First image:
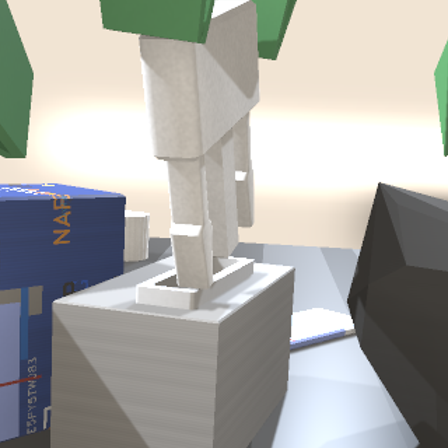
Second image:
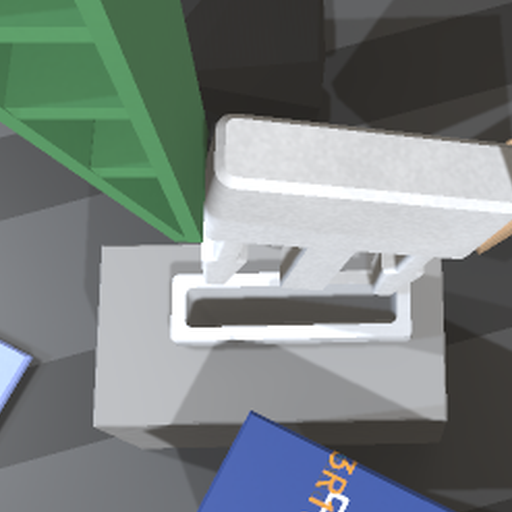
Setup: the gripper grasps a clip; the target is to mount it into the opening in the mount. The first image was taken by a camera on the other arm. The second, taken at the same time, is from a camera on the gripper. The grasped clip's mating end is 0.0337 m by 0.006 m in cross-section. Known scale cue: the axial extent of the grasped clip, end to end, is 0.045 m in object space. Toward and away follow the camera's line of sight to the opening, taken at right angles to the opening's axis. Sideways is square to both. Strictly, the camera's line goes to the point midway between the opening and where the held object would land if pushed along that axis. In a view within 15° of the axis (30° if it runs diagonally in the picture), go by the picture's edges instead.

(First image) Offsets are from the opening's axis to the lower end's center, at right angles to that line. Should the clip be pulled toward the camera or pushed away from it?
pushed
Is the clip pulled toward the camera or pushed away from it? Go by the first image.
pulled
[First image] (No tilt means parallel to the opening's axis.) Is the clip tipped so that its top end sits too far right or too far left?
left
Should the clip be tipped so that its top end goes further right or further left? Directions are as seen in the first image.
right
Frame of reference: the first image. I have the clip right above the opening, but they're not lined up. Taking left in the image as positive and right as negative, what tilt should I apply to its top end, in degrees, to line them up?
-6.1°
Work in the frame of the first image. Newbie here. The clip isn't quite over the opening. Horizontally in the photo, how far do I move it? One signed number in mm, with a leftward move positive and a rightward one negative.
+3 mm
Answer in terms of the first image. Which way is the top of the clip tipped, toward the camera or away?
toward
